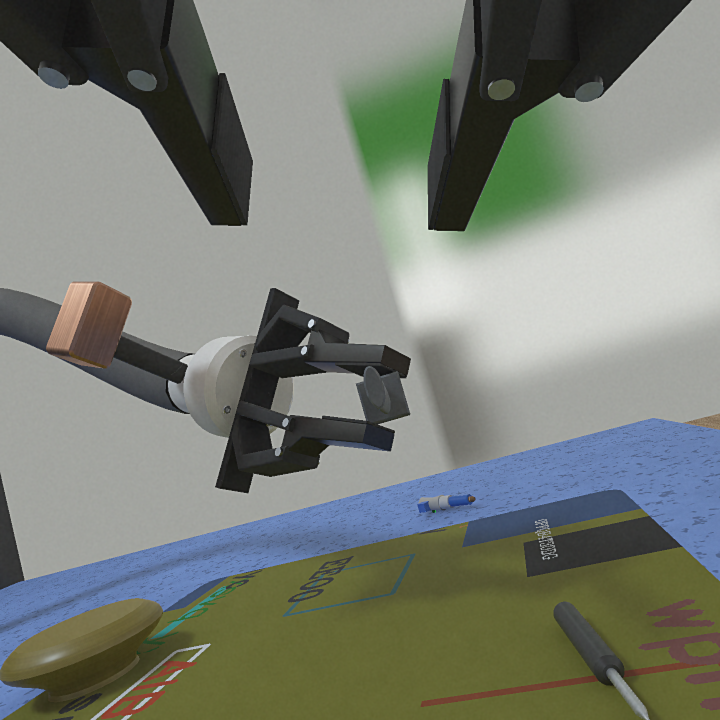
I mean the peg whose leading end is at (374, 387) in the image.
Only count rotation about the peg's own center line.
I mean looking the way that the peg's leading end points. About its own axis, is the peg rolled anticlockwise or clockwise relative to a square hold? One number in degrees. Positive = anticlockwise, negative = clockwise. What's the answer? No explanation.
-28

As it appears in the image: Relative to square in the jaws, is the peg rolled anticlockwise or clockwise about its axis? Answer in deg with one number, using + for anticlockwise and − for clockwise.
28

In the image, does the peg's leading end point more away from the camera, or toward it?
toward

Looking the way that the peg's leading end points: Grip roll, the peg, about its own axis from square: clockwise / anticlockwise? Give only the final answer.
clockwise
